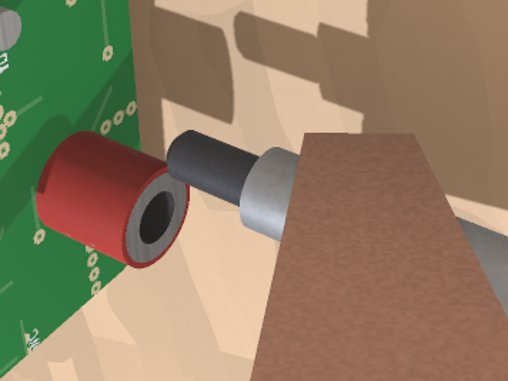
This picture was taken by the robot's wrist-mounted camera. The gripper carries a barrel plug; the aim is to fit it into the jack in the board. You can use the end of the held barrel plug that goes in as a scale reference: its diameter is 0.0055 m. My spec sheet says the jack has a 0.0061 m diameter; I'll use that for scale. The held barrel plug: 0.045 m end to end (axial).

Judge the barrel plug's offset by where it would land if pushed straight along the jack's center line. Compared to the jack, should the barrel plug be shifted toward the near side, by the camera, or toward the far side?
Toward the far side, 3 mm.
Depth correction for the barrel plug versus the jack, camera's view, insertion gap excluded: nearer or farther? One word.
farther
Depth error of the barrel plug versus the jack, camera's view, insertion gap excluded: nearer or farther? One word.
nearer
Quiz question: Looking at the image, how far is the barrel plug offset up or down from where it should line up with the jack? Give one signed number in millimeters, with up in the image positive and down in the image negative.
+7 mm
